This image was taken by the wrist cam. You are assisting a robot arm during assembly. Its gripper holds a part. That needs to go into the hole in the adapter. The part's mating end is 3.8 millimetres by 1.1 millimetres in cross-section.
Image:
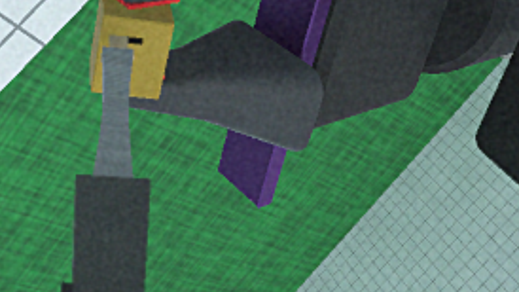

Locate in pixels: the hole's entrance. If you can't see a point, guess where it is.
(132,40)
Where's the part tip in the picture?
(118,37)
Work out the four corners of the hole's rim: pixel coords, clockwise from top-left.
(122,35), (143,38), (142,45), (121,42)
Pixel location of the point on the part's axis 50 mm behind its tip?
(112,182)
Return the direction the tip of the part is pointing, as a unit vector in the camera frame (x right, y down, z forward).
[-0.01, -0.41, 0.91]
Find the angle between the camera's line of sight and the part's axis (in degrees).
26 degrees
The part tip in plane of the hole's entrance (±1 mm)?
Yes
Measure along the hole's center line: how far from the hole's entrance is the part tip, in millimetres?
0 mm
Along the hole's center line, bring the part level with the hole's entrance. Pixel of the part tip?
(118,37)
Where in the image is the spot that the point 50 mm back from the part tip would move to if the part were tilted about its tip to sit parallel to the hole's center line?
(130,191)
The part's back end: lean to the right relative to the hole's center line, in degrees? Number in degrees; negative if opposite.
-3
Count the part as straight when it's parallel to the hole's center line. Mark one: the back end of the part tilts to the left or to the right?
left
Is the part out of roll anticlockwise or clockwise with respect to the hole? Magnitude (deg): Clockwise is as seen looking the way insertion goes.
Hard to tell from this view: probably between 5 degrees clockwise and 22 degrees anticlockwise. I'd look again from closer, or from another side.
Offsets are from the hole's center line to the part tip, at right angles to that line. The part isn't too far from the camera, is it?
No, it isn't.
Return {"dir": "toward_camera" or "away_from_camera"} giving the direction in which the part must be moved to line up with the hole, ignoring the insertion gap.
{"dir": "away_from_camera"}
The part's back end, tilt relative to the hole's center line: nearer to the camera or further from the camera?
Nearer
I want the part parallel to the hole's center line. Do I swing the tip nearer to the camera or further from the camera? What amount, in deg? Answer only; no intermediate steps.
Nearer, 2 degrees
